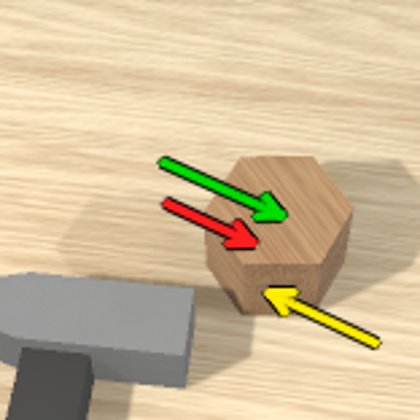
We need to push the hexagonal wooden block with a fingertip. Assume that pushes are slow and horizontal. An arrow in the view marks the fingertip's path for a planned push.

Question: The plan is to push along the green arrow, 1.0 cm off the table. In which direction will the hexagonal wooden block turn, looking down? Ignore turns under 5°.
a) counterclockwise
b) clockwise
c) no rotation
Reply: b
